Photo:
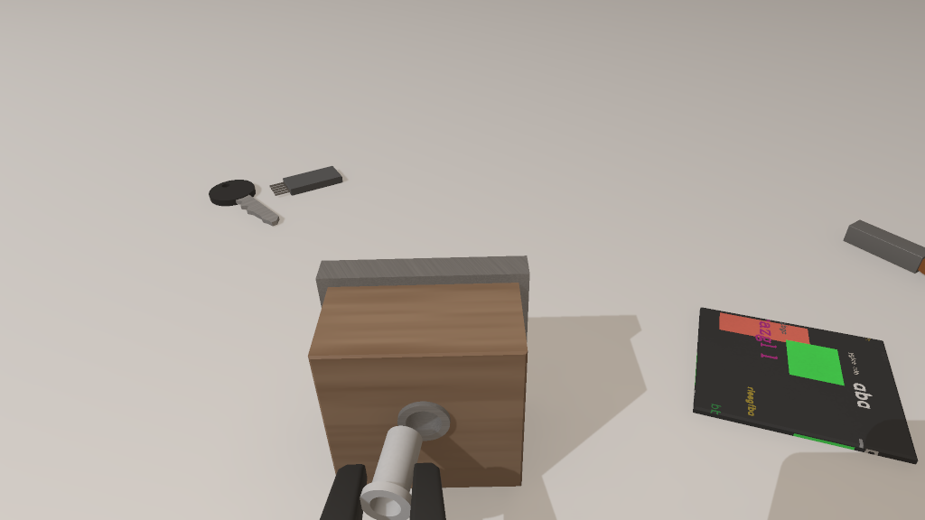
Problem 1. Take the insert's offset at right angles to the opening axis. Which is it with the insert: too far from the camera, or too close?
Too far from the camera, 1.1 mm.
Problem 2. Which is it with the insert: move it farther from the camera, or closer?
Move it closer to the camera, 1.1 mm.
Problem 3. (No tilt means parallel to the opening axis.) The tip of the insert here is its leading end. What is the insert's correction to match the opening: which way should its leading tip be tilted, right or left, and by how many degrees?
Left, 9 degrees
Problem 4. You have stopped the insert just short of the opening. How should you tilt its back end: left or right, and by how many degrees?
Right, 9°
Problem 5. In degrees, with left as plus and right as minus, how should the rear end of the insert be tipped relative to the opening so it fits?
-9°
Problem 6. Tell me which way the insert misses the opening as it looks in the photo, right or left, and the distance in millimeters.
Left, 4.1 millimeters
